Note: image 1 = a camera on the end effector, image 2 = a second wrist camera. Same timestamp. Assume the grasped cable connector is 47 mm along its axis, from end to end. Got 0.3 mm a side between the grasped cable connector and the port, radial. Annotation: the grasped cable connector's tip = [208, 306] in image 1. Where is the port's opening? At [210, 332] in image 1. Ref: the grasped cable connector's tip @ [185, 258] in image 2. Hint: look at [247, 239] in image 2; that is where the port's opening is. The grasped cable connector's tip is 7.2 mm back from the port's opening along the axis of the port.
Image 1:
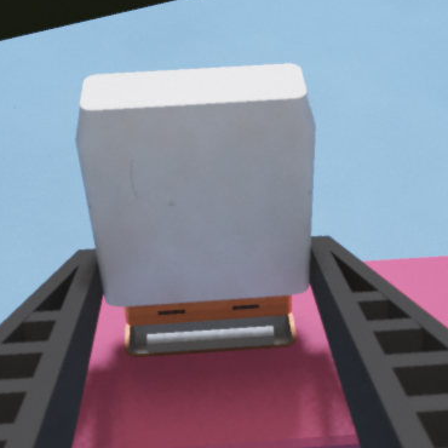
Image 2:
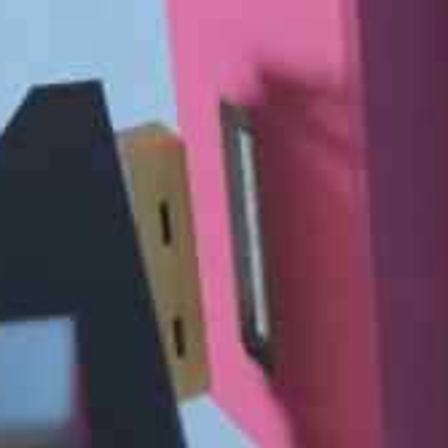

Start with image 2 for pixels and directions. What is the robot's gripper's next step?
It's lined up and straight, so slide it straight in.
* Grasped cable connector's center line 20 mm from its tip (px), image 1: [203, 224]
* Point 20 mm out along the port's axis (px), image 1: [205, 255]
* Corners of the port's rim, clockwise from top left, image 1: [129, 321], [288, 310], [293, 343], [128, 354]
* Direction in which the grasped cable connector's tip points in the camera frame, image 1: [0.02, 0.80, 0.60]
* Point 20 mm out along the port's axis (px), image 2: [71, 292]
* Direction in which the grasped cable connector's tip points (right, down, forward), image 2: [0.92, -0.25, 0.31]
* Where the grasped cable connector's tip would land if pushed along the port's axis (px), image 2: [247, 239]
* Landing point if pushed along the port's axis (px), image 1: [210, 332]
